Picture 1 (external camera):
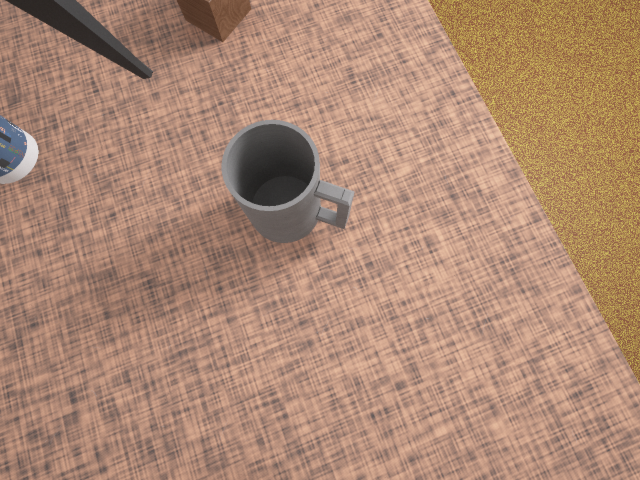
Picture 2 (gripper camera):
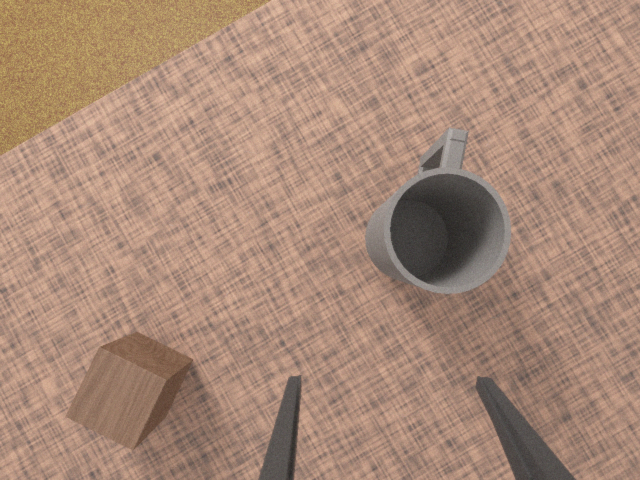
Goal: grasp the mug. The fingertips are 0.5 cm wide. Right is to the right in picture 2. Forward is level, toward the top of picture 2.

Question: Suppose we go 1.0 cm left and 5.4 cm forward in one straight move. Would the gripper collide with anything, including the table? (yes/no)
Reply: no
